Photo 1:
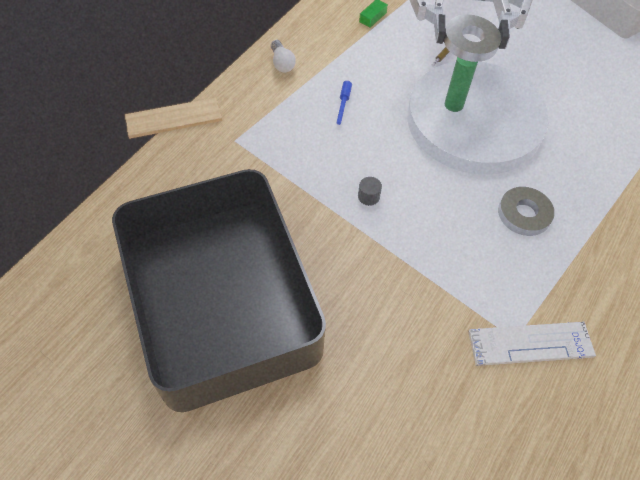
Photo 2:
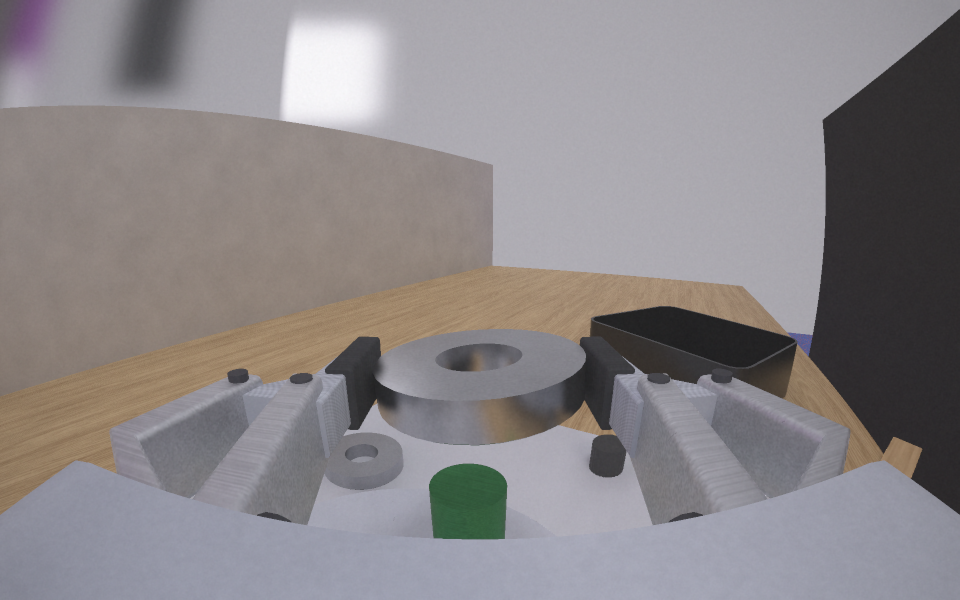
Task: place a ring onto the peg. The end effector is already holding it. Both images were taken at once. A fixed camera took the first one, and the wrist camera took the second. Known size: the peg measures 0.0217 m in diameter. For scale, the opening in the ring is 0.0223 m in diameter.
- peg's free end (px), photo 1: [467, 59]
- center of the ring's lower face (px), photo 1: [470, 41]
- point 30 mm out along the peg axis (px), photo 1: [474, 35]
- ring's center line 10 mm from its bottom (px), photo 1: [473, 33]
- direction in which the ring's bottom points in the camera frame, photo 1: [-0.09, 0.50, 0.86]
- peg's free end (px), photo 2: [468, 485]
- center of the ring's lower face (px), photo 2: [481, 392]
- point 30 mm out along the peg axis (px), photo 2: [466, 388]
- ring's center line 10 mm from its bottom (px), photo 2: [478, 356]
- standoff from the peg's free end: 26 mm
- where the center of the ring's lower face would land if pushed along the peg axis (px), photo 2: [481, 473]
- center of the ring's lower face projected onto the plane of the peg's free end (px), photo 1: [464, 62]
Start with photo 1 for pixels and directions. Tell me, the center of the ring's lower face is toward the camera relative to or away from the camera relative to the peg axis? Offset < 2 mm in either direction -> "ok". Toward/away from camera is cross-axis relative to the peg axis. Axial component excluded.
toward
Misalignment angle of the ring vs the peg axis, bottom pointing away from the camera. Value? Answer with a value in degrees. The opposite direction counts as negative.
0.4
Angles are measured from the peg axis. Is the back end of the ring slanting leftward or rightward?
It slants rightward.
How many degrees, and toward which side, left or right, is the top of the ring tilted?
3.9 degrees, right
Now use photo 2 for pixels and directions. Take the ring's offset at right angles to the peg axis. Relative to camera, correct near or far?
Near
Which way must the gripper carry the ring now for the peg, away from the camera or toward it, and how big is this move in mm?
Toward the camera, 6 mm.
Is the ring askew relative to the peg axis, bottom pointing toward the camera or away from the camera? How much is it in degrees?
toward, 1.4°
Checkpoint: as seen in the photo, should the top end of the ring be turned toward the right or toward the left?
right
